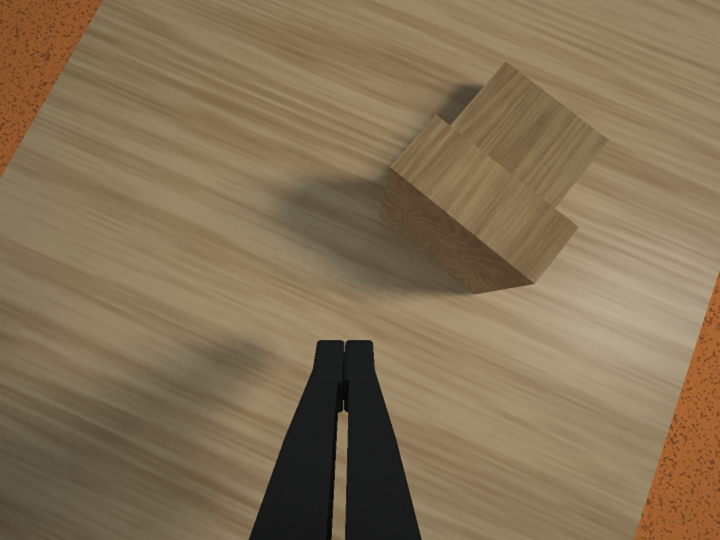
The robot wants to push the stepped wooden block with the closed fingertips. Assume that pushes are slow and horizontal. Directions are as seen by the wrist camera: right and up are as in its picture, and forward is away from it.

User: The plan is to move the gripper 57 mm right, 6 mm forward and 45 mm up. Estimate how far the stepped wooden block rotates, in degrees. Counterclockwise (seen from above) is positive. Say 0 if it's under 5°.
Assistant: 23

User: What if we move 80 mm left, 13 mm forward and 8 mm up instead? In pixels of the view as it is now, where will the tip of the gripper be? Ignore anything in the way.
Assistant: [108, 322]

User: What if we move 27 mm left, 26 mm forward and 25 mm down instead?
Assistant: [275, 408]

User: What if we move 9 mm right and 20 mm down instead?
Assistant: [375, 420]

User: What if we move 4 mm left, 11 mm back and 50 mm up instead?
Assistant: [327, 182]

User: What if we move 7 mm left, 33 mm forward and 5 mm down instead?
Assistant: [329, 350]

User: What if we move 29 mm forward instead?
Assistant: [348, 338]

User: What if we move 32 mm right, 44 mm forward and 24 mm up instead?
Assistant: [425, 275]
